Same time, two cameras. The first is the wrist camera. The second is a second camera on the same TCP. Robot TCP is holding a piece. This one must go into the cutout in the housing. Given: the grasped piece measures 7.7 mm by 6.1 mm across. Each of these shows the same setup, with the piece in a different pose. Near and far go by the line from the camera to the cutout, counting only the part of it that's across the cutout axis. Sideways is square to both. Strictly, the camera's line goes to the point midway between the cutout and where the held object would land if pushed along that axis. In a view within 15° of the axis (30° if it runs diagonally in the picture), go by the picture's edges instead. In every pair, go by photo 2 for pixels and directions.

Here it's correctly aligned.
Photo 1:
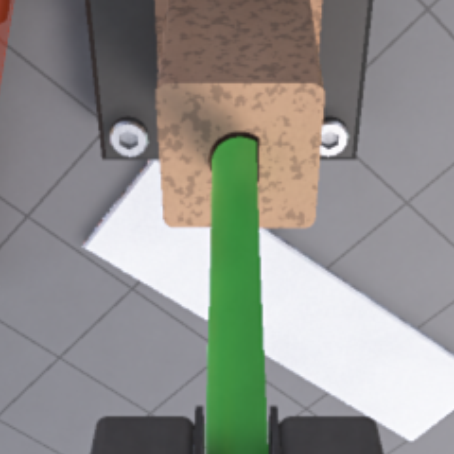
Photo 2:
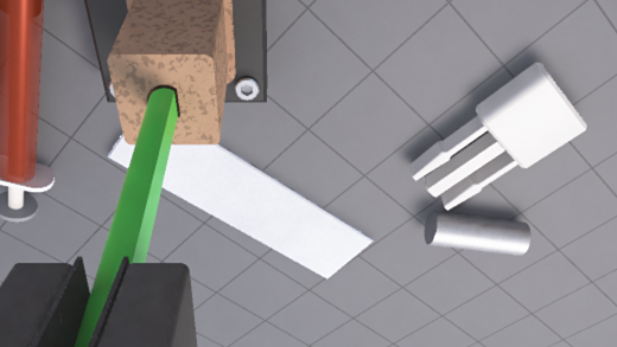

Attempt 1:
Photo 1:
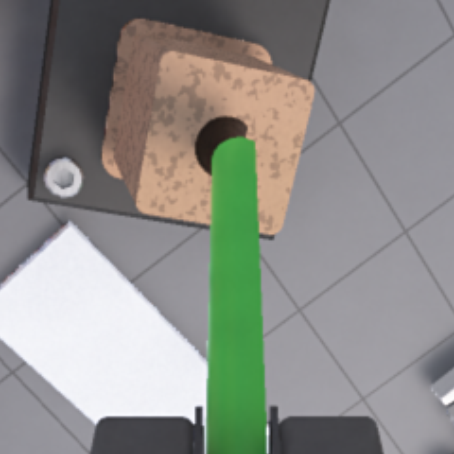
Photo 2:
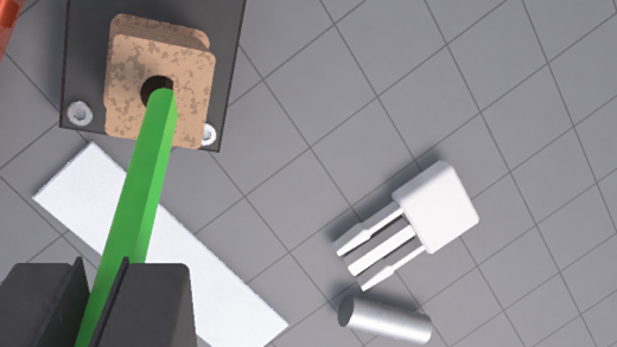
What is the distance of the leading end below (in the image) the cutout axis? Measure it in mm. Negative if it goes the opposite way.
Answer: +1
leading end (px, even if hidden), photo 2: (166, 103)
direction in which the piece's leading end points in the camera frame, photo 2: [0.00, -0.71, 0.70]

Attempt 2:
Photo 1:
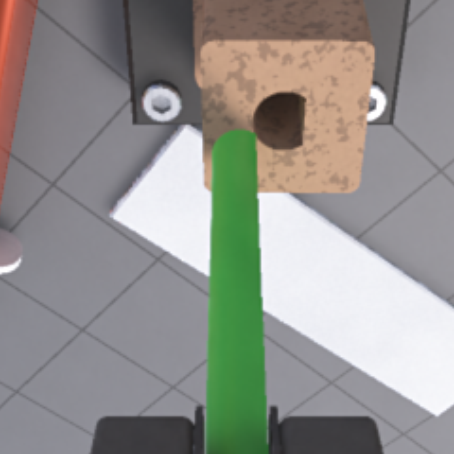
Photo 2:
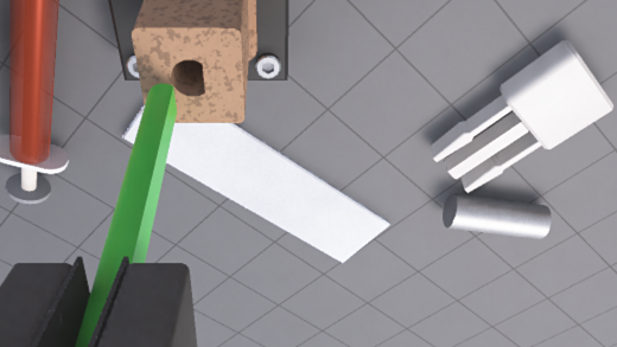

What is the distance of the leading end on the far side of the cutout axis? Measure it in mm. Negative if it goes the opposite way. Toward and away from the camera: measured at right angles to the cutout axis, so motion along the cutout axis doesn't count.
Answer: +6
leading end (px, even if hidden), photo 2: (165, 98)
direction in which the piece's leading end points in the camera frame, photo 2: [0.00, -0.73, 0.69]

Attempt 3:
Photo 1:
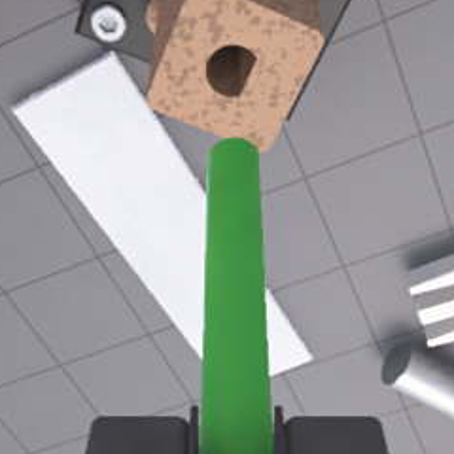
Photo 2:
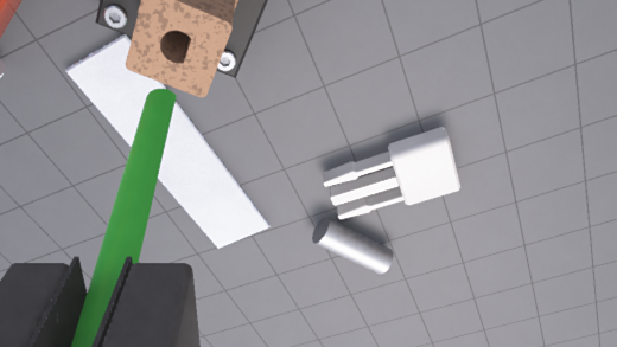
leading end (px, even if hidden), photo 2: (163, 102)
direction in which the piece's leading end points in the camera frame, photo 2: [0.00, -0.71, 0.70]

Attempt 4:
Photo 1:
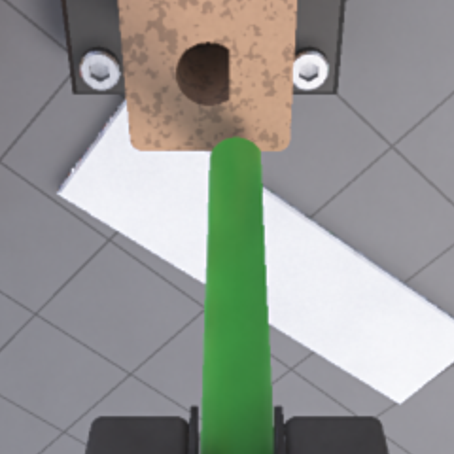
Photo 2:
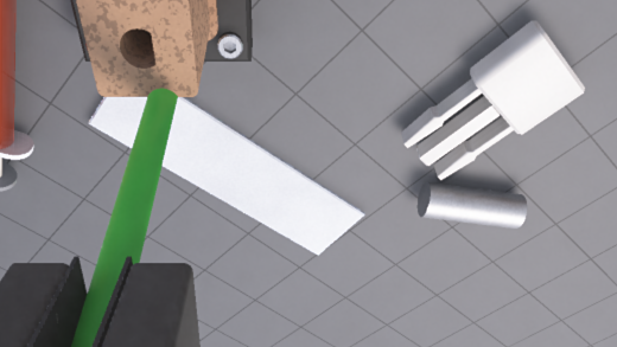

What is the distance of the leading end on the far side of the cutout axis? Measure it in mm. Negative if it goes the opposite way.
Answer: +9
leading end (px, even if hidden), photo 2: (164, 103)
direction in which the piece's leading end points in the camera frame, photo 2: [0.00, -0.71, 0.70]

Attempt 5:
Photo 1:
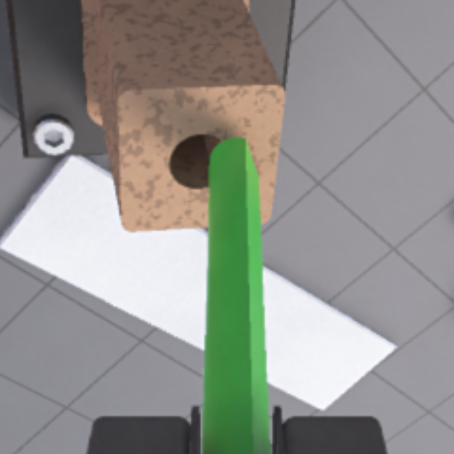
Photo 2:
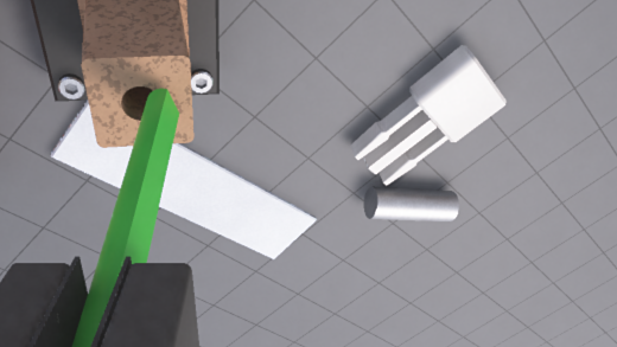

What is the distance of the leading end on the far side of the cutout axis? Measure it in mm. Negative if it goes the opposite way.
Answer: -1
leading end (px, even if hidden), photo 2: (164, 103)
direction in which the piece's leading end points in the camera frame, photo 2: [0.00, -0.71, 0.70]
